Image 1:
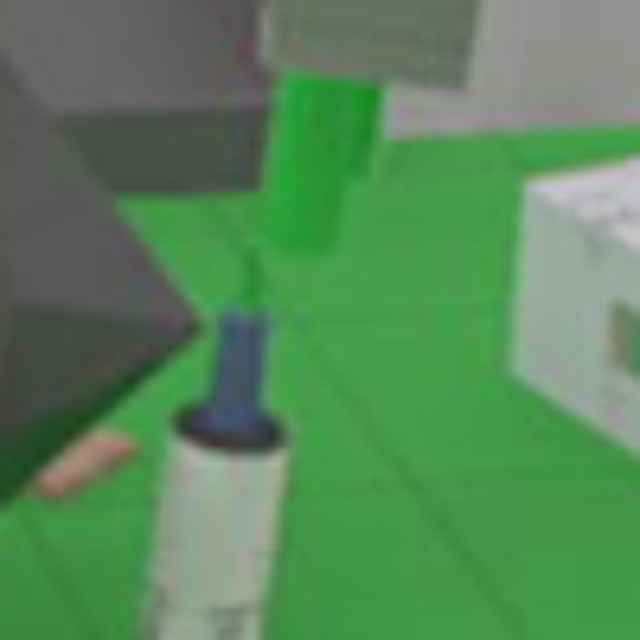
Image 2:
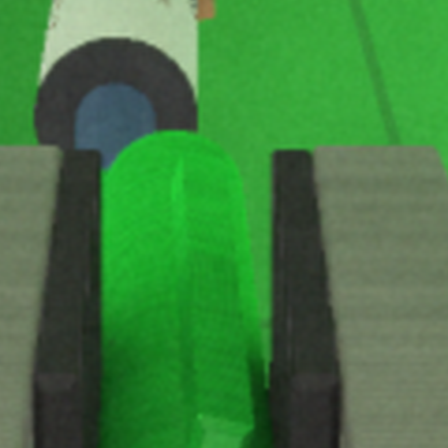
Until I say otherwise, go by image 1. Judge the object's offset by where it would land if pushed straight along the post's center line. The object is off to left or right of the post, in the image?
Right
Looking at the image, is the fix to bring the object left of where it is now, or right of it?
The fix is to bring it left.
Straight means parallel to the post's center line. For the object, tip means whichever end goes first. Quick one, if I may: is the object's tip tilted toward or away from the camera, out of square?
Away
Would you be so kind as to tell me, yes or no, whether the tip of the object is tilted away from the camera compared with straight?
Yes
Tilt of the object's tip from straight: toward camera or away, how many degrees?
Away, 2°
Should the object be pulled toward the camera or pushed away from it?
pushed
